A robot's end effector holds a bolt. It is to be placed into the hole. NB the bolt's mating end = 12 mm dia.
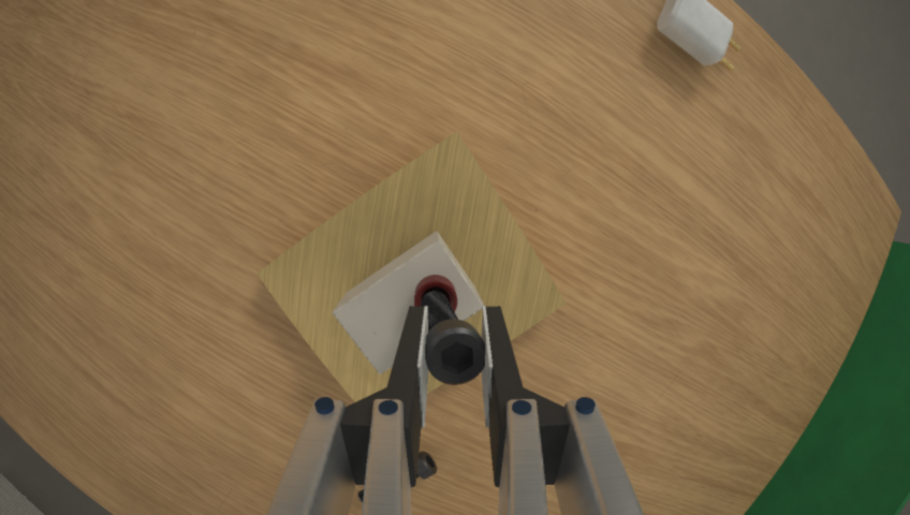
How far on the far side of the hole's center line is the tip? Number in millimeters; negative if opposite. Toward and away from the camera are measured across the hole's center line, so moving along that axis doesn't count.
0.1
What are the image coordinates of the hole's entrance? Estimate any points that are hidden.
(435, 302)
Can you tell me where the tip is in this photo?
(434, 304)
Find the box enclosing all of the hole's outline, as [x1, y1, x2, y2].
[420, 287, 450, 316]
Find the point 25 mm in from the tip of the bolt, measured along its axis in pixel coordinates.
(441, 321)
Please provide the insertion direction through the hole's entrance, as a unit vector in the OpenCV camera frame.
[-0.07, -0.16, 0.98]
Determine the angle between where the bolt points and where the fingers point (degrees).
17
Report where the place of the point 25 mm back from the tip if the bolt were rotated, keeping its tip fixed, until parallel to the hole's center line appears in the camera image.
(435, 322)
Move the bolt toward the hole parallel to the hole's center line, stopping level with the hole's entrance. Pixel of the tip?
(434, 302)
